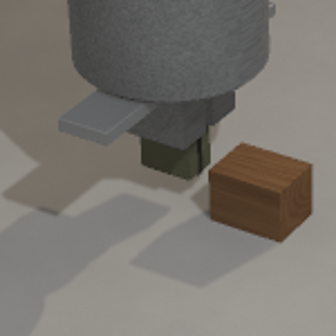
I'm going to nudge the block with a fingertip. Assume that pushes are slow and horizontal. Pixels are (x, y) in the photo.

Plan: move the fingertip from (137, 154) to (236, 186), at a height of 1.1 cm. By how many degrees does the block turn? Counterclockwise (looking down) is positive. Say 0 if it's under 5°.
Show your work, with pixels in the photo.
In the photo, it goes mostly right.
The center of mass is at (261, 192).
The push's line passes through the center of mass.
Pushing right, through the center of mass, slides it with almost no turn.
Answer: 0
